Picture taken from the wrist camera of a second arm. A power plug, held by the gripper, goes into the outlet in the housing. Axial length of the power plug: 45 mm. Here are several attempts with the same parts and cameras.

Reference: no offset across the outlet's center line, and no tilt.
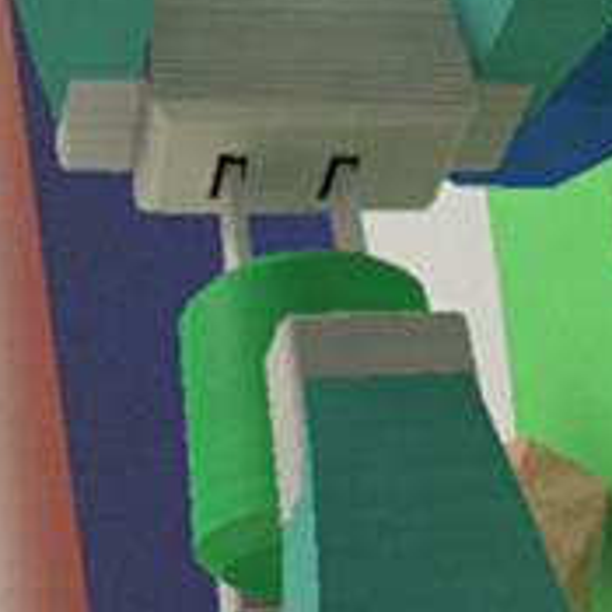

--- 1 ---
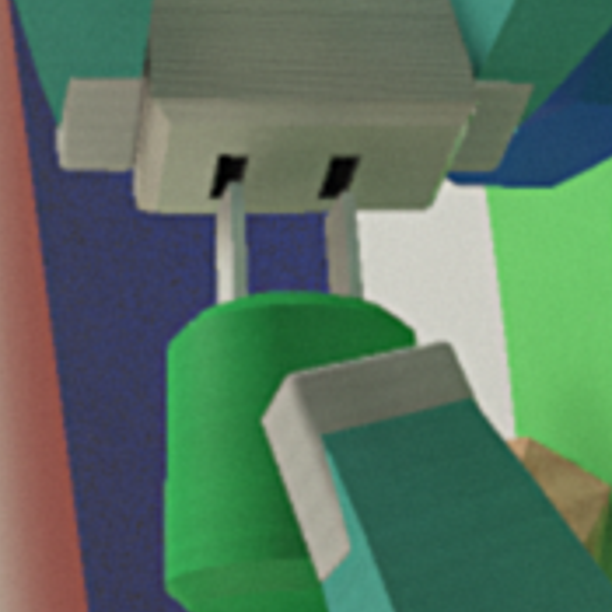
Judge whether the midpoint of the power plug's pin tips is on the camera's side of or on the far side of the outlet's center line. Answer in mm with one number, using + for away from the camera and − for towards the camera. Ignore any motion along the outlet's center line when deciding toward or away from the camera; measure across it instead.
-0.4
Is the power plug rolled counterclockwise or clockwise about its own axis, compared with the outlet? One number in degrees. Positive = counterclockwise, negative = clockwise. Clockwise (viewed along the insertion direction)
-5

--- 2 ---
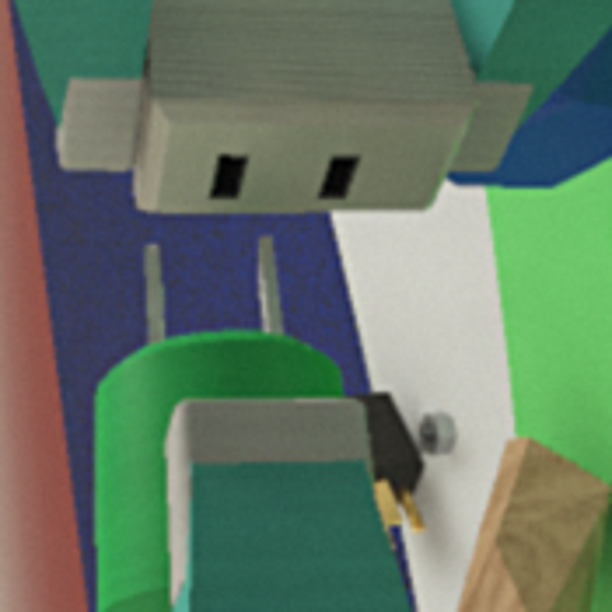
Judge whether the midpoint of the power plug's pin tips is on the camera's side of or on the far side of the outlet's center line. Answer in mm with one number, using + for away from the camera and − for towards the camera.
5.5
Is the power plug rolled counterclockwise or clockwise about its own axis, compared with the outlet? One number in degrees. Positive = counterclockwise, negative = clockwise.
9

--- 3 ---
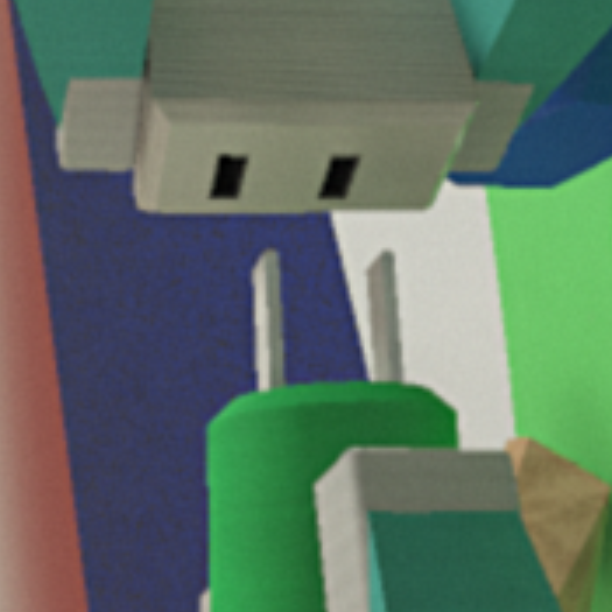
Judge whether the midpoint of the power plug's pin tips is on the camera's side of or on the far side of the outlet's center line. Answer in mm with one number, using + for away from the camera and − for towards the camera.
1.3
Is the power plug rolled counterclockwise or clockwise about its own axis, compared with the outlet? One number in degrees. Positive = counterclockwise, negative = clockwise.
1

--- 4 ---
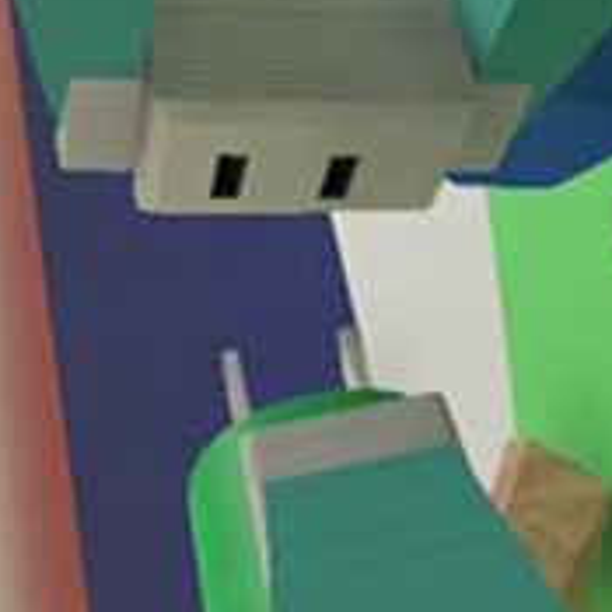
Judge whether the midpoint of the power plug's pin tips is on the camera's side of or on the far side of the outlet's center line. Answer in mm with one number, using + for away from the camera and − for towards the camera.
6.9
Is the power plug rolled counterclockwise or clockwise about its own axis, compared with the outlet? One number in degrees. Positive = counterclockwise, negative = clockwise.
14

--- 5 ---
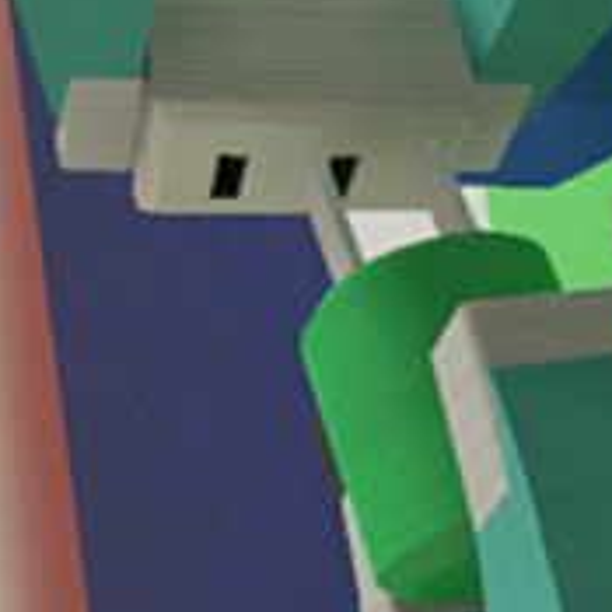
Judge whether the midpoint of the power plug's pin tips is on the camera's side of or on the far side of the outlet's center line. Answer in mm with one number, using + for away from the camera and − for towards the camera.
-6.3
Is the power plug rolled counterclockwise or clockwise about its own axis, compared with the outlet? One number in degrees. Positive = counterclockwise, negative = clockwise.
3

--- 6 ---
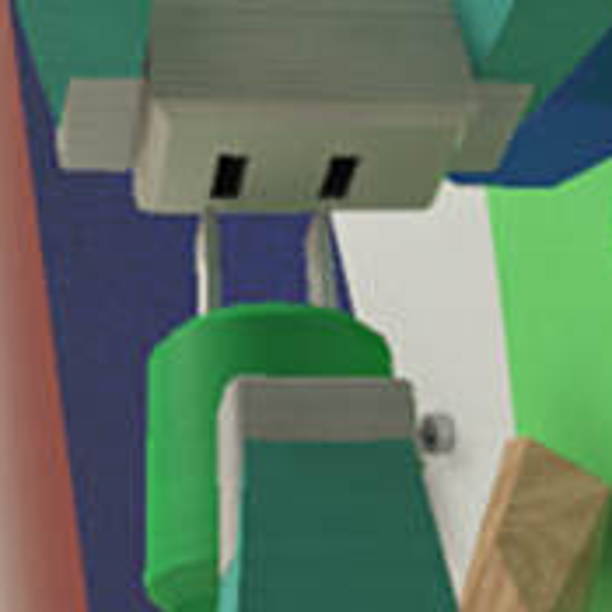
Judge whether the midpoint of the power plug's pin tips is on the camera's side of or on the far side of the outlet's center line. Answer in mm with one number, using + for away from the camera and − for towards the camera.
4.9
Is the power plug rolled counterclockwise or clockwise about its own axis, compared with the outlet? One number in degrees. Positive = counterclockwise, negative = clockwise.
1
